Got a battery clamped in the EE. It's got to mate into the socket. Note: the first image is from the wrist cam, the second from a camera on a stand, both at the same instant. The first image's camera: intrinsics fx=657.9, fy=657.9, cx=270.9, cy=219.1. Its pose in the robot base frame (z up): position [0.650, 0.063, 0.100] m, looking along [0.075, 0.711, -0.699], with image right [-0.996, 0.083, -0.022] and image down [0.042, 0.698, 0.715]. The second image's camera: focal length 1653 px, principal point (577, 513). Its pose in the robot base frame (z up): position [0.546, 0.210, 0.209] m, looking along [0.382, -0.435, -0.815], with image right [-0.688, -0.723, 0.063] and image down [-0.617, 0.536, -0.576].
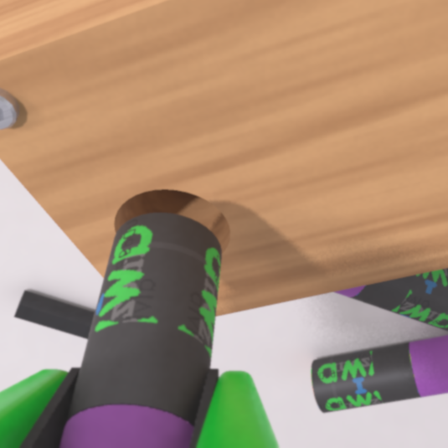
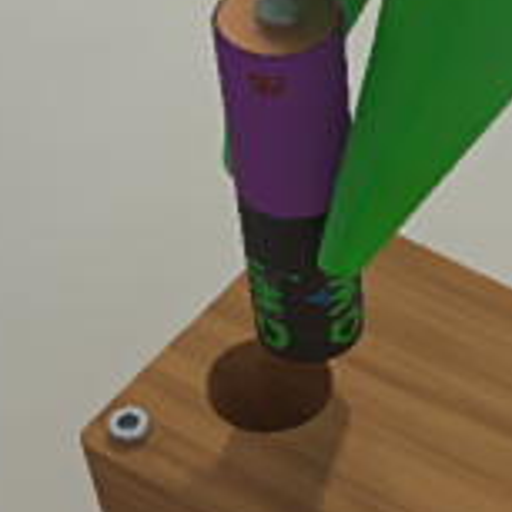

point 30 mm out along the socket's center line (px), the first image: (140, 417)
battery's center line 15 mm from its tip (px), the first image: (151, 344)
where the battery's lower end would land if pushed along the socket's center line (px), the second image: (314, 368)
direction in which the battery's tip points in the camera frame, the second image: [-0.06, 0.58, 0.81]

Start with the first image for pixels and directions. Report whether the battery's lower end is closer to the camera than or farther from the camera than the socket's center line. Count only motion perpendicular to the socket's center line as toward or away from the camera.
closer

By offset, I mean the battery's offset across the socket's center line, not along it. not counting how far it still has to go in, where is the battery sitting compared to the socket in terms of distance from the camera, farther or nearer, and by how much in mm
nearer, 6.5 mm
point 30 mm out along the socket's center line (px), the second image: (247, 226)
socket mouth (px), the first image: (172, 231)
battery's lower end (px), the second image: (310, 324)
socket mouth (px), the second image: (269, 383)
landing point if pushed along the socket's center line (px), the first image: (176, 201)
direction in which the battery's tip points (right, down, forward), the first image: [0.02, -0.71, 0.70]
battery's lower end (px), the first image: (168, 248)

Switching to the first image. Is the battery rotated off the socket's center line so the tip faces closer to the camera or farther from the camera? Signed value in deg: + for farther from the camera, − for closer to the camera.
0
